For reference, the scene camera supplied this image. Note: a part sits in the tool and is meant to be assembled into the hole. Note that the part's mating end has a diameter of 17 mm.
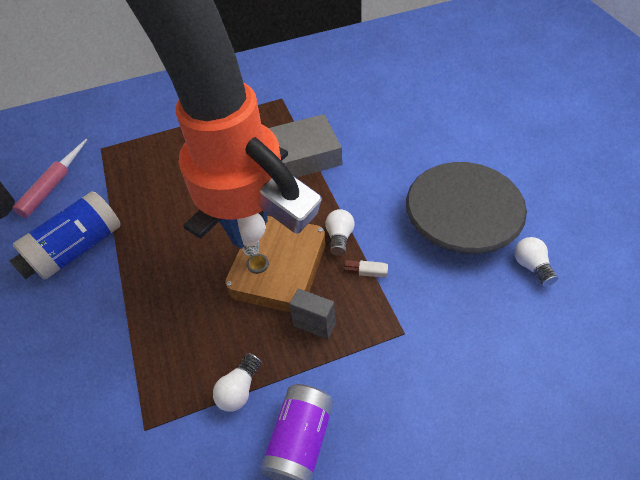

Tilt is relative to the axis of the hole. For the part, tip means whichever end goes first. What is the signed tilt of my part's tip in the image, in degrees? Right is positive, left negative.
-5°

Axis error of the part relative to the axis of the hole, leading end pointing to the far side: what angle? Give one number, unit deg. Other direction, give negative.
2

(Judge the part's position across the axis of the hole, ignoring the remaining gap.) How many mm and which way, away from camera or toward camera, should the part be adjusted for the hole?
4 mm toward the camera.
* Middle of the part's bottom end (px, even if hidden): [251, 249]
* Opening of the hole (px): [257, 262]
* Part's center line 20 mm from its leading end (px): [249, 237]
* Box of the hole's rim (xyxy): [248, 255, 266, 269]
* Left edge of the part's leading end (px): [243, 251]
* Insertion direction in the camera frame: [0.06, 0.60, 0.80]
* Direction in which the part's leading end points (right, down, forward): [-0.04, 0.59, 0.80]
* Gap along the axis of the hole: 1.8 cm
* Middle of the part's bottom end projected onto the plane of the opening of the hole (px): [254, 259]
